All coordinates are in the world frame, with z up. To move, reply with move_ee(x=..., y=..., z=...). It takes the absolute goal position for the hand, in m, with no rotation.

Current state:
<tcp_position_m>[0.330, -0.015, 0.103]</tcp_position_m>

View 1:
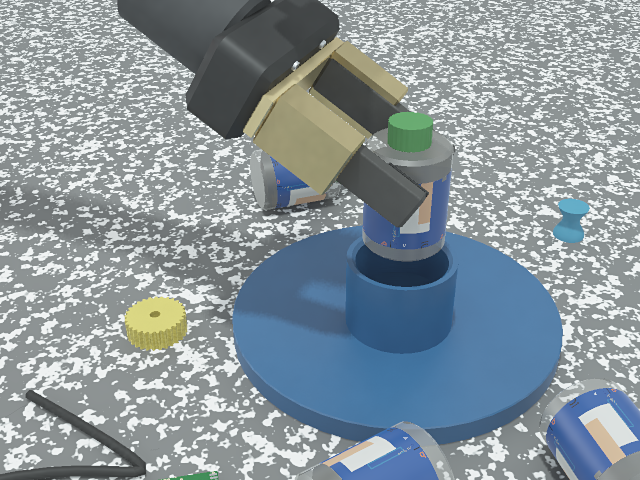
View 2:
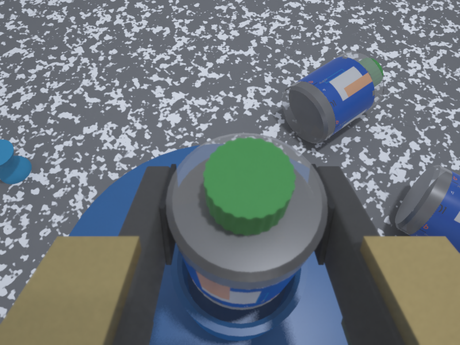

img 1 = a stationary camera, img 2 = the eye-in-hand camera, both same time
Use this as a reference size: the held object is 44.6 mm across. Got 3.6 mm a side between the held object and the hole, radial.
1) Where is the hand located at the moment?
[0.330, -0.015, 0.103]
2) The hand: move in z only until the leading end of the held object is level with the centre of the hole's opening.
move_ee(x=0.330, y=-0.015, z=0.092)
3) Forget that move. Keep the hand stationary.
move_ee(x=0.330, y=-0.015, z=0.103)
